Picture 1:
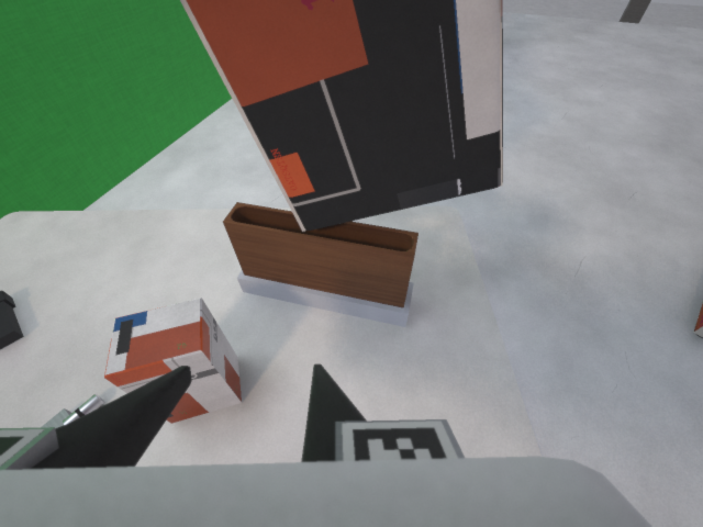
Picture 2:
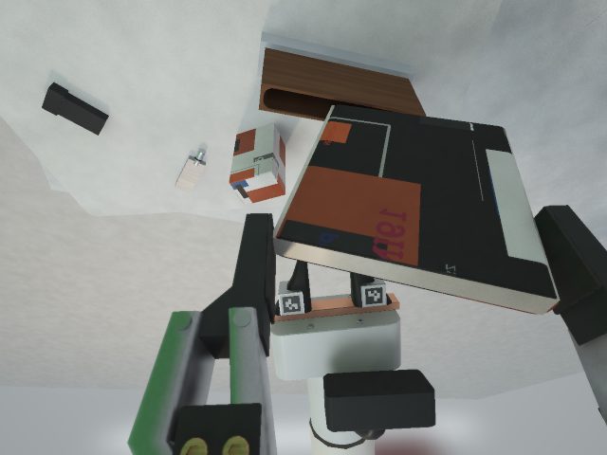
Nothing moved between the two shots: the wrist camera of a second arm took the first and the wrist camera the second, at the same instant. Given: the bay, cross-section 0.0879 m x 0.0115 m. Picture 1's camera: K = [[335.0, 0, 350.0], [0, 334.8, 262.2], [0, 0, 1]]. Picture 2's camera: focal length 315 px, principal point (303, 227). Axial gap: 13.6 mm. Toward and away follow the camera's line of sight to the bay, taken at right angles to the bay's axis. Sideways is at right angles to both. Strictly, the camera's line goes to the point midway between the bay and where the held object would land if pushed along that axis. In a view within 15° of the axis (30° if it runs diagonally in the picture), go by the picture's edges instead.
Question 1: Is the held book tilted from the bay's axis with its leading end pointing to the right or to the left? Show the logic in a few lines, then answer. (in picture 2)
Leading end at (413, 124)
50 mm back along its center line: (409, 182)
If it were straight, that would be at (443, 193)
The difference has a component of 30.3 px to the left
At about 2.57 px/mm, that's 30.3 / 2.57 = 11.8 mm
Its rear end leans asin(11.8 / 50) = 14° that way, so its leading end points to the right
Final answer: right
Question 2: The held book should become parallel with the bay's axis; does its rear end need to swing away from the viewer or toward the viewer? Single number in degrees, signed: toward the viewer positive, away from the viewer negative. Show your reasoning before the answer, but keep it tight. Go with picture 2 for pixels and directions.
If it were straight, the held book would be seen about 39° from end-on
It's seen about 27° from end-on
Its rear end leans 39 - 27 = 12° toward the viewer, so its leading end points away from the viewer
Final answer: -12
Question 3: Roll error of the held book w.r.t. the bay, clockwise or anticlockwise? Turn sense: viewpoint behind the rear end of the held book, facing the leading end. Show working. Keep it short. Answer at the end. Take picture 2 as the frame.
Across its leading end, its midline runs from (332, 113) to (502, 136)
Matched to the bay, that would run from (335, 96) to (491, 152)
So it's rolled about 13° anticlockwise
Final answer: anticlockwise
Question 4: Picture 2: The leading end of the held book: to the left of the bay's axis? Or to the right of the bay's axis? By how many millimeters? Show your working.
Leading end at (413, 124), bay at (343, 112)
Gap along the axis ≈ 13.6 mm
Pushed straight in, it lands at (407, 109)
Its miss has a component of 61.4 px to the right
Scale that way ≈ 1.93 px/mm
Offset = 61.4 / 1.93 = 31.8 mm
Final answer: 31.8 mm right
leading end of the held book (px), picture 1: (395, 204)
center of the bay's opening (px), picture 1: (318, 227)
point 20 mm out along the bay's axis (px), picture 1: (315, 192)
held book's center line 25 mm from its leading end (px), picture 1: (382, 152)
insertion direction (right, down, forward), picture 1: [0.01, 0.65, 0.76]
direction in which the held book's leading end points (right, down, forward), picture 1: [0.30, 0.69, 0.66]
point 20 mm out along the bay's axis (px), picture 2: (348, 134)
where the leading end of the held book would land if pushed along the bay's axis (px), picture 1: (393, 226)
